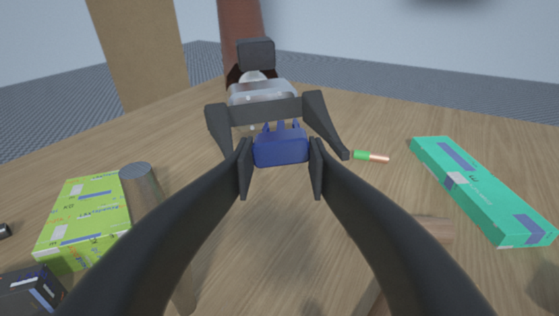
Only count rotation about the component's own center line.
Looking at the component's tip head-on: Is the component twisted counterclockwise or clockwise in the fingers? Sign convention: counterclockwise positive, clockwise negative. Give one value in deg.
-8
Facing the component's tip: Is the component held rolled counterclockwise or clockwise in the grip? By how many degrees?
8° clockwise
